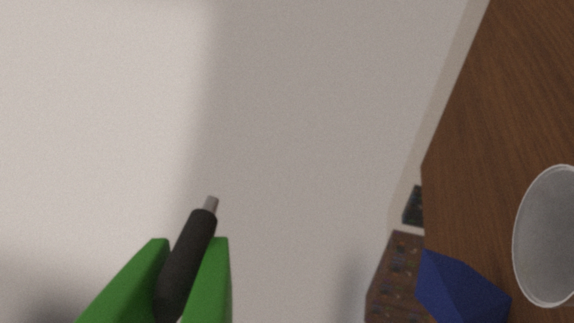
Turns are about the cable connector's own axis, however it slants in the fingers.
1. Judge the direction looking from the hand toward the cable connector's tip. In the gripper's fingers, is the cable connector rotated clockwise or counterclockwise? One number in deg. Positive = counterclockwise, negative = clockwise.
-16
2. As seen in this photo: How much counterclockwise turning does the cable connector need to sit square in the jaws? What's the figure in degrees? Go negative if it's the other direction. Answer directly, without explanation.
16
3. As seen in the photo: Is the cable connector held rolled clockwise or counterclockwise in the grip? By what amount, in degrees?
16° clockwise
